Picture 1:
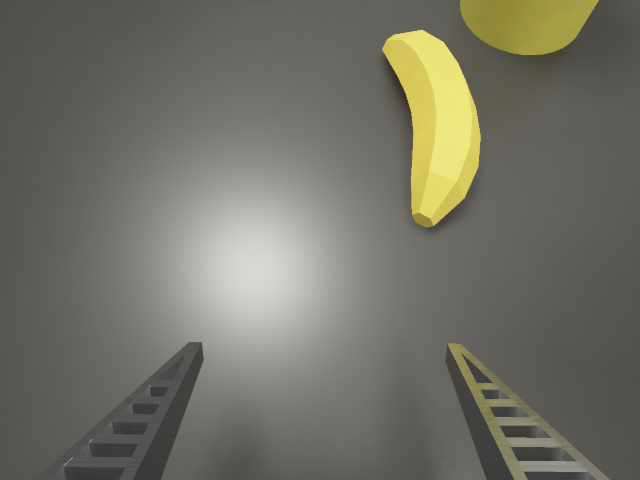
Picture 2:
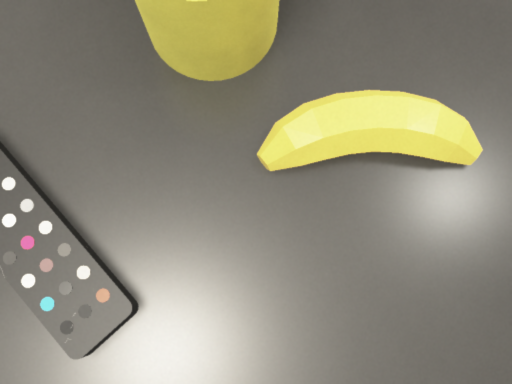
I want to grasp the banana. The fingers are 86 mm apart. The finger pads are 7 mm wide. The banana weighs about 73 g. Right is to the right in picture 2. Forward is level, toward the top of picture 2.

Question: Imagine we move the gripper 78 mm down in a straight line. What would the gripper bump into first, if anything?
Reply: The table
